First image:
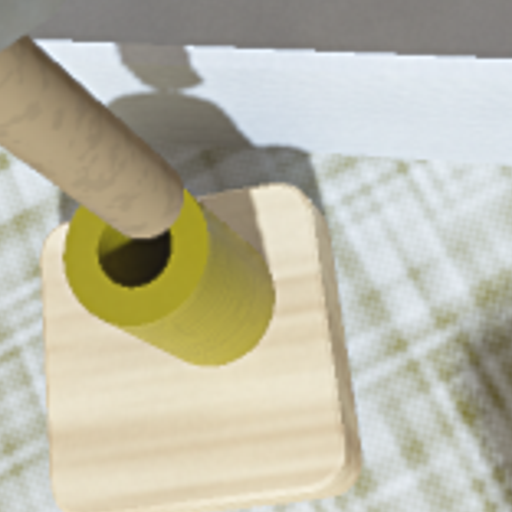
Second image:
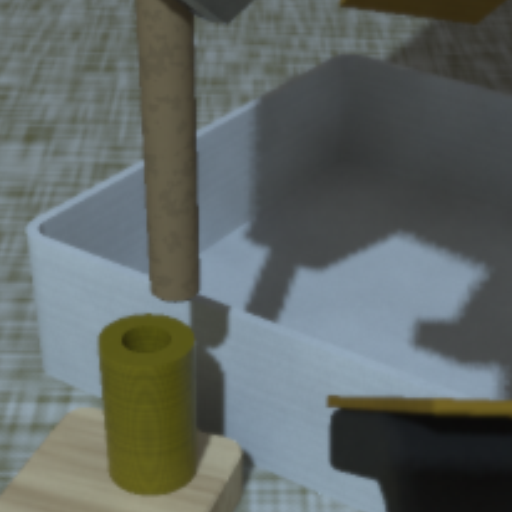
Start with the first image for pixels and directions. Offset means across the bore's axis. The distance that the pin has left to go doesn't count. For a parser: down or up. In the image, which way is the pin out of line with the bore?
up
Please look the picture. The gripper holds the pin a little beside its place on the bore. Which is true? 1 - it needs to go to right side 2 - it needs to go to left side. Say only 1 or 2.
2
